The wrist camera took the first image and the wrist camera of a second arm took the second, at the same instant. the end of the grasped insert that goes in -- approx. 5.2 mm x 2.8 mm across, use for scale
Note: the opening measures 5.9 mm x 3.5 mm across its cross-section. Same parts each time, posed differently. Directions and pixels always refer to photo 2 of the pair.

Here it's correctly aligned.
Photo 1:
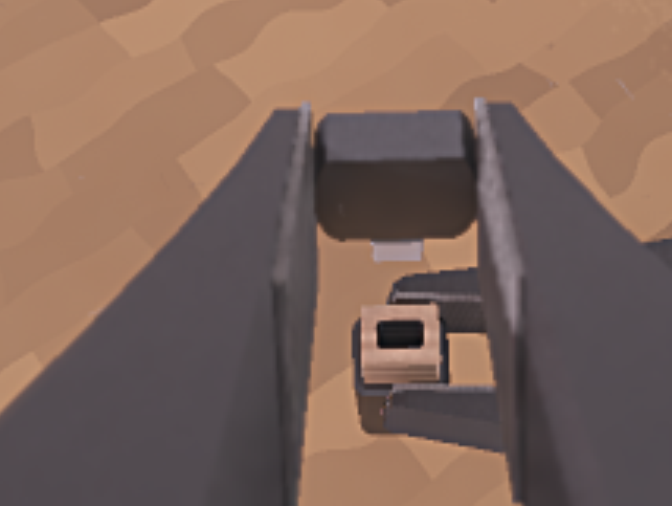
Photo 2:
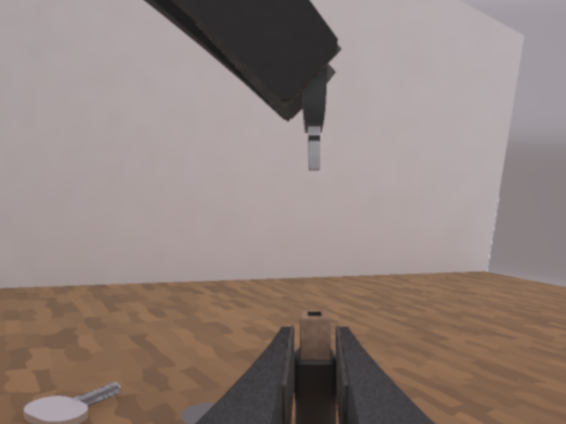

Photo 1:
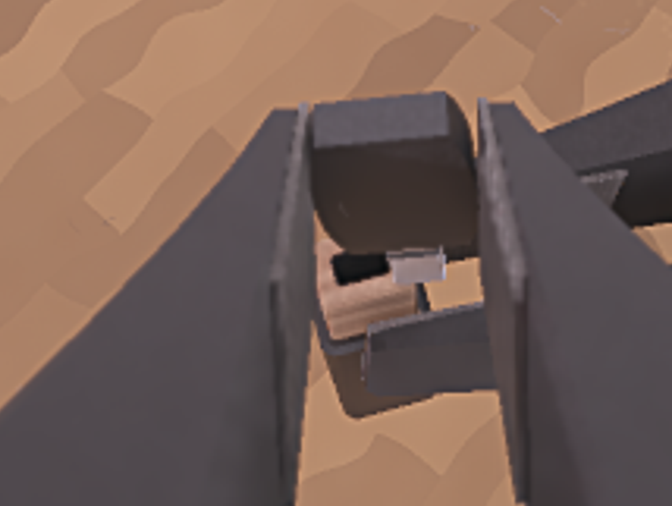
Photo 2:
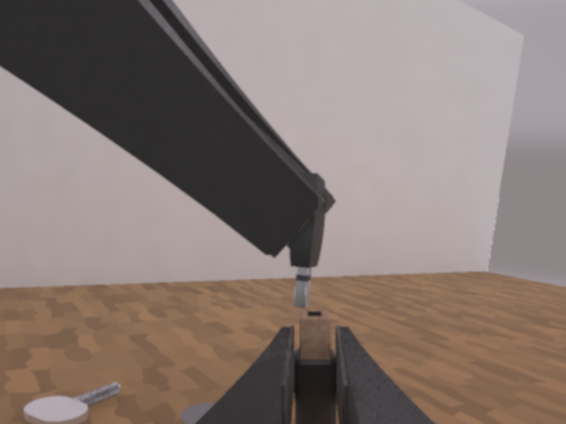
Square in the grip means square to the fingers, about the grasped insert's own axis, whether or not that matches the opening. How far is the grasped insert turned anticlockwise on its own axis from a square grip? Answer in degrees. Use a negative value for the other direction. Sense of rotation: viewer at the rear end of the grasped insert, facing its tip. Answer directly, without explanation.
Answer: 1

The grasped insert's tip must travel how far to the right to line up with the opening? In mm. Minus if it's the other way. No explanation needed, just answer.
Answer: 3.4

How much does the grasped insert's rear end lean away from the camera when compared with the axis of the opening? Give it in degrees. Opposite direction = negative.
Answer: 3

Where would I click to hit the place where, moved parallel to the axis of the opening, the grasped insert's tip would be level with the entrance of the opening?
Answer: (301, 318)

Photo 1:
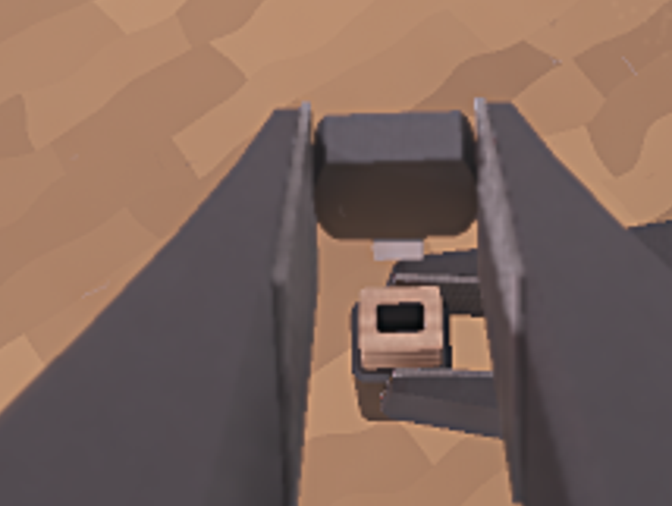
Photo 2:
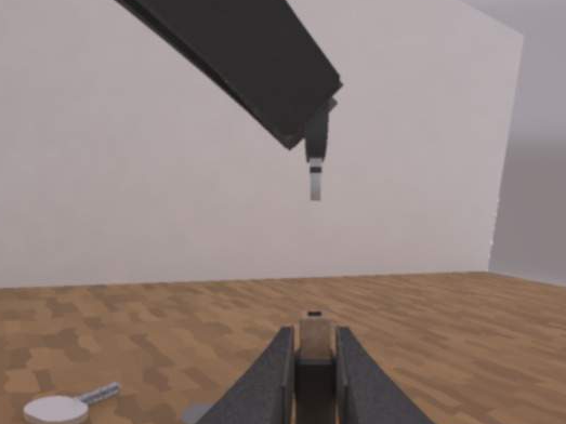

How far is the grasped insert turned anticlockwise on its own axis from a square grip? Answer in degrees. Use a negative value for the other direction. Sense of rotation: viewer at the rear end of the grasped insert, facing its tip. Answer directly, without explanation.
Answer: 0

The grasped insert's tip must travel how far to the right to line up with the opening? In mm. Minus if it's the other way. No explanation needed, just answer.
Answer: -0.3

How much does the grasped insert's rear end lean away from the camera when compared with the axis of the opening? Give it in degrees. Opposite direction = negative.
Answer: 0

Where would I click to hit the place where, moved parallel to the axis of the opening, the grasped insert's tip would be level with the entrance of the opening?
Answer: (315, 313)

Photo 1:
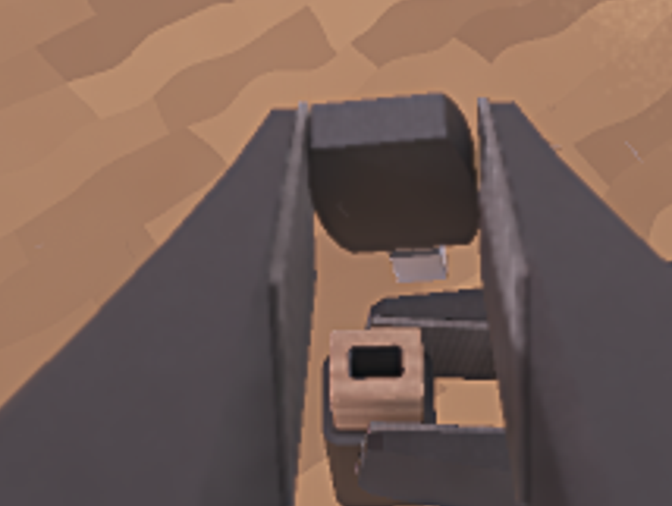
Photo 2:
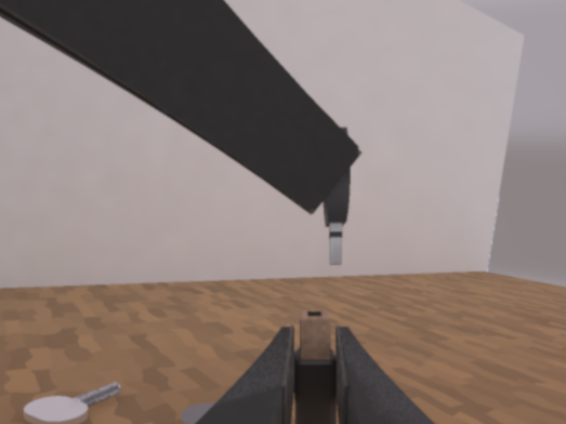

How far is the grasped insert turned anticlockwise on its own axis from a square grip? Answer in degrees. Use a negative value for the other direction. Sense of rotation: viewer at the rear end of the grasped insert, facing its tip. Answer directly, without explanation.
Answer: 0

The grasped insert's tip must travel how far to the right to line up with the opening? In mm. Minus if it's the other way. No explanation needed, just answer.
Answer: -5.2

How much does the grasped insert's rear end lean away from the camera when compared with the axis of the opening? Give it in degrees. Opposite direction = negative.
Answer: 7

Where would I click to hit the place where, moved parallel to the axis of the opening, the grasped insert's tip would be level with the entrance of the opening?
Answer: (335, 318)

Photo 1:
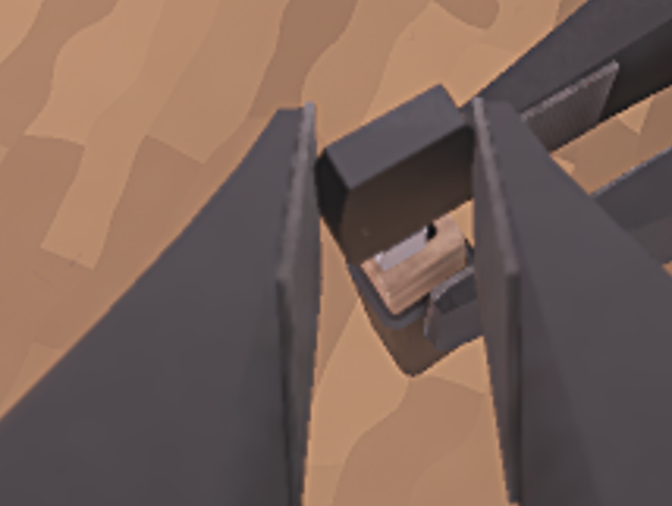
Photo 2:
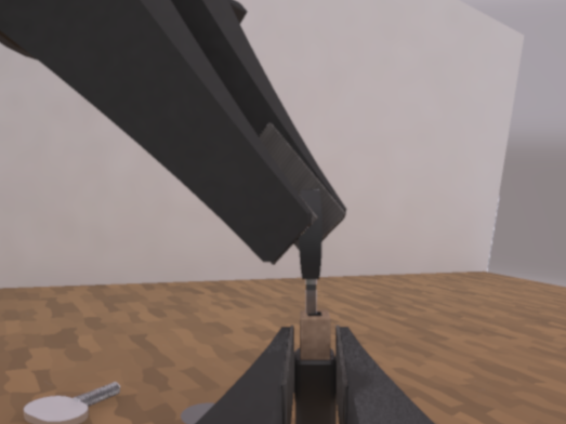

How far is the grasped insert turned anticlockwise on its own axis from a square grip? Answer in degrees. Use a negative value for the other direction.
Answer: 29

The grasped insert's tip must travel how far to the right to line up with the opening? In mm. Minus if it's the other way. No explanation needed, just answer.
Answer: 0.8

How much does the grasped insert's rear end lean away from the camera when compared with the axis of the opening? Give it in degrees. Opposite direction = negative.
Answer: -4

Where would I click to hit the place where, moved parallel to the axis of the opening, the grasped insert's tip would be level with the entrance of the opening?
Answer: (311, 312)
